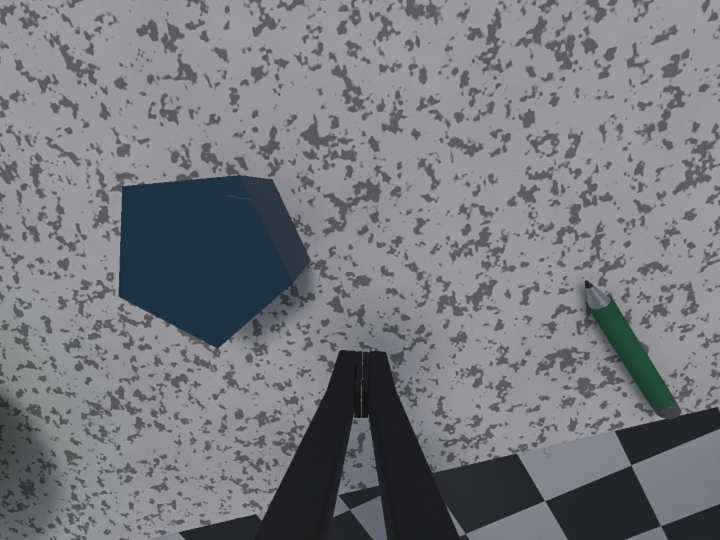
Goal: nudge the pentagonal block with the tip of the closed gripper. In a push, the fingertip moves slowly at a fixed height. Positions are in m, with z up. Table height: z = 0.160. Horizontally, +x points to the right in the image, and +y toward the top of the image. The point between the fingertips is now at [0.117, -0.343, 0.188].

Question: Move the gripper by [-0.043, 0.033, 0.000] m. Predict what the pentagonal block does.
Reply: It slides along with almost no turn.

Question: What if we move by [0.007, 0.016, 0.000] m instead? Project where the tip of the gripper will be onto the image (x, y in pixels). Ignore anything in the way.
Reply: [380, 328]

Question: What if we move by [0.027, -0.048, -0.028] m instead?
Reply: [411, 413]
